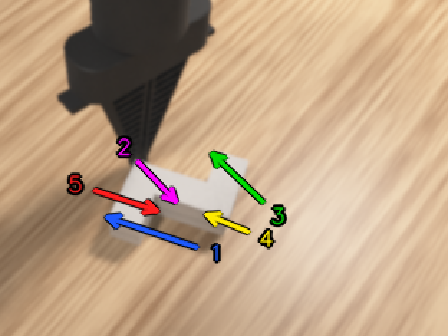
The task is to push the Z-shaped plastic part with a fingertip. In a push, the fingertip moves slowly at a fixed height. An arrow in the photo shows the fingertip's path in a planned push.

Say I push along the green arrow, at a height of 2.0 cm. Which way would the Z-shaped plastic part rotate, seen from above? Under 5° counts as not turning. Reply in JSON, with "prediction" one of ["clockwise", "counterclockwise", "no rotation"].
{"prediction": "counterclockwise"}
